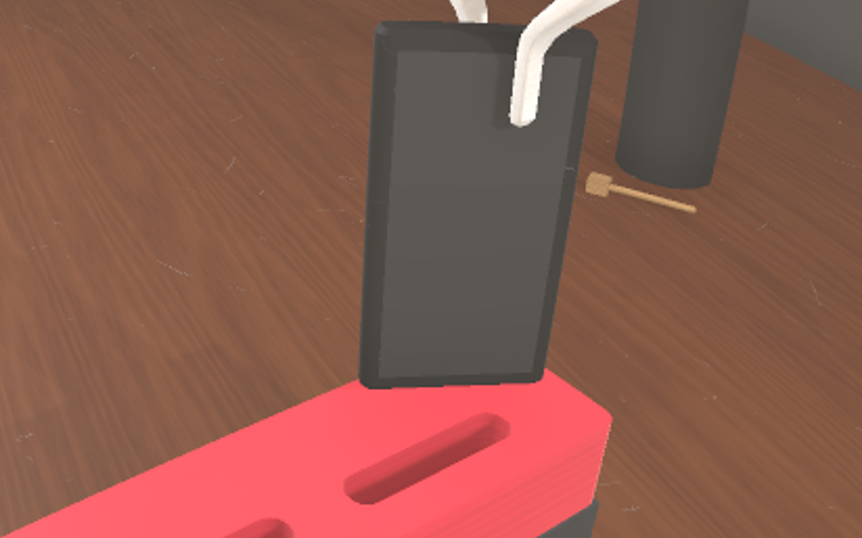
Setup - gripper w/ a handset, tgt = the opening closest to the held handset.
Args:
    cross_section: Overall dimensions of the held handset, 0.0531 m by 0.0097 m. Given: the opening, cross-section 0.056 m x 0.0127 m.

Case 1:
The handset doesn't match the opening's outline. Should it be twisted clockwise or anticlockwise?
anticlockwise
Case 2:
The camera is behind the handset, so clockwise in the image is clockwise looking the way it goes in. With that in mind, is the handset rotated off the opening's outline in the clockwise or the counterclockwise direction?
It's rotated off in the clockwise direction.
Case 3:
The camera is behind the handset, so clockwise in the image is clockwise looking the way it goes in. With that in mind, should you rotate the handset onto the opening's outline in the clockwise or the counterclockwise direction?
Rotate it in the counterclockwise direction.
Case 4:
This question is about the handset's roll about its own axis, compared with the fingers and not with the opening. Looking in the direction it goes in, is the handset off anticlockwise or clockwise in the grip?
clockwise
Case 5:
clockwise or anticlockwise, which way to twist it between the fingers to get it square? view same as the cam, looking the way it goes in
anticlockwise
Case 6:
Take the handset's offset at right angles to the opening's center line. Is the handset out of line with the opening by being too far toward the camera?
No
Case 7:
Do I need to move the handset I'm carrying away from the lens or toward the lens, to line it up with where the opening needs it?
I need to move it toward the lens.
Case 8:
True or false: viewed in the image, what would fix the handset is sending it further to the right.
False
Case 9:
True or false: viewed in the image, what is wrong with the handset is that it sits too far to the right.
True
